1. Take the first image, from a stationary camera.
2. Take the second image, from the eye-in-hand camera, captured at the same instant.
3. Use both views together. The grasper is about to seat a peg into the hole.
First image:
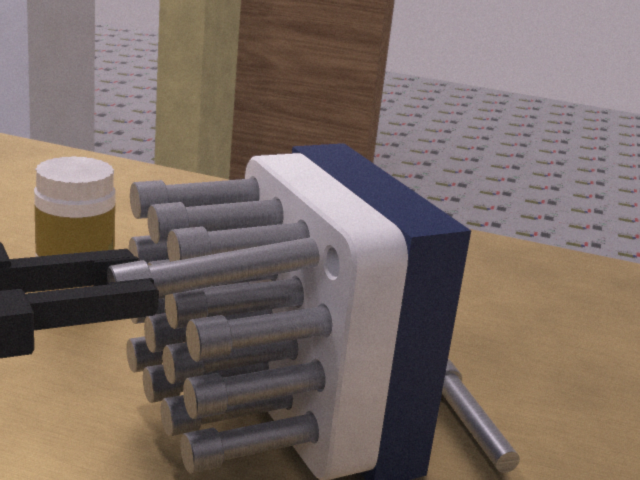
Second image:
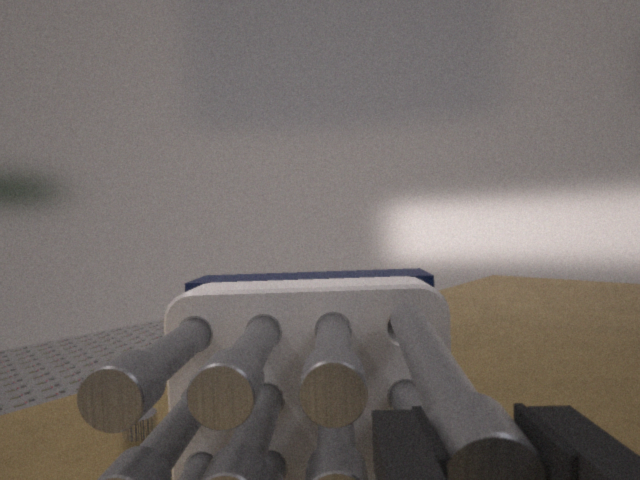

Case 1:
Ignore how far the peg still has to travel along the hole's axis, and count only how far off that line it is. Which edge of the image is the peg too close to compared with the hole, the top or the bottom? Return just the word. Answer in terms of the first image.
top
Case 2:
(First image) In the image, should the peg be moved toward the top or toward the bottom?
Bottom
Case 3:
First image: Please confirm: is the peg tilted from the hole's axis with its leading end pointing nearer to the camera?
yes
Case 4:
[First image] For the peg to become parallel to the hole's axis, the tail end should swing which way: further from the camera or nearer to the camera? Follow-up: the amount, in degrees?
3° nearer
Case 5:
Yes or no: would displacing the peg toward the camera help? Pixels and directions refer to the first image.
No
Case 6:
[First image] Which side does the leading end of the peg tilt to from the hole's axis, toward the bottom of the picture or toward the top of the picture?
up
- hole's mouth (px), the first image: [331, 262]
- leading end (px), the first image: [313, 252]
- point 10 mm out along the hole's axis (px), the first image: [309, 265]
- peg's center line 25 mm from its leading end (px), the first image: [255, 262]
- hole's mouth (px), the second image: [403, 328]
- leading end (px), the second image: [407, 319]
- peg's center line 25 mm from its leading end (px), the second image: [420, 345]
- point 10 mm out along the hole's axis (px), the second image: [408, 335]
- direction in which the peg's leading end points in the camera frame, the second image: [0.05, -0.12, 0.99]
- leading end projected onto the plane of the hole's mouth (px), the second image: [402, 313]
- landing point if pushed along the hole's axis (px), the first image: [332, 249]
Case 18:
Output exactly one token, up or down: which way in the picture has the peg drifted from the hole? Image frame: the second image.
up
